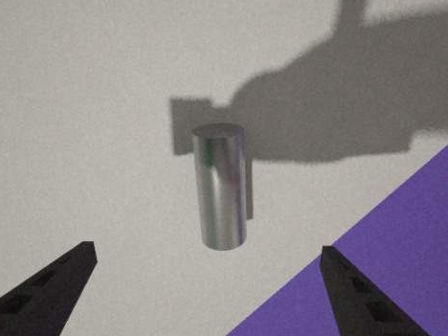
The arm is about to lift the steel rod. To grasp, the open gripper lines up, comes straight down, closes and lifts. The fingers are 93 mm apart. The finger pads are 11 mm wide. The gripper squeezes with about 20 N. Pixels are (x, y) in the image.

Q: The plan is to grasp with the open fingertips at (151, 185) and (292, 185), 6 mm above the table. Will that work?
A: Yes.
